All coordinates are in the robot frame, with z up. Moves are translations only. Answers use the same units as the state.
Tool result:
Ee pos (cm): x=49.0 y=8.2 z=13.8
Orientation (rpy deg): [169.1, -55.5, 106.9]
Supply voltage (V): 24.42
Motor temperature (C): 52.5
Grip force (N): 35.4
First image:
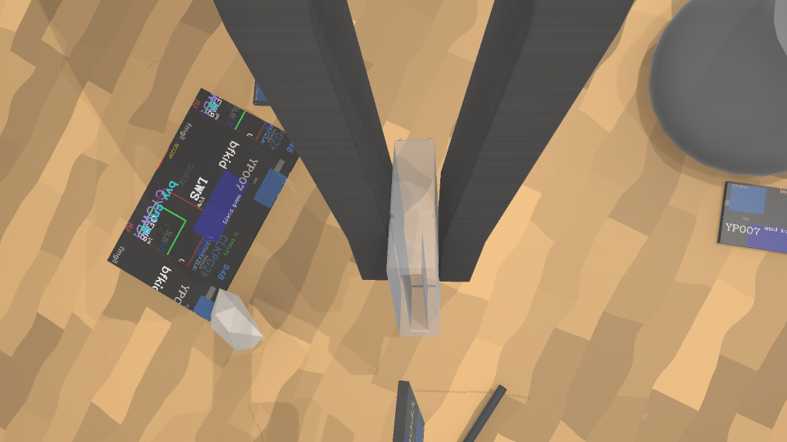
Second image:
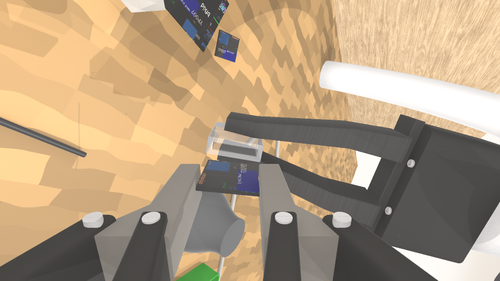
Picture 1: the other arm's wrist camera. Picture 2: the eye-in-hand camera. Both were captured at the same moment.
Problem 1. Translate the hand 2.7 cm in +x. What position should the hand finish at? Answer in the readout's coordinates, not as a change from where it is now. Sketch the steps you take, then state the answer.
Now at x=49.0 y=8.2 z=13.8
Move by x=2.7 y=0.0 z=0.0
x: 49.0 + 2.7 = 51.7
y: 8.2 + 0.0 = 8.2
z: 13.8 + 0.0 = 13.8
Answer: x=51.7 y=8.2 z=13.8

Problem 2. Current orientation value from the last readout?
[169.1, -55.5, 106.9]
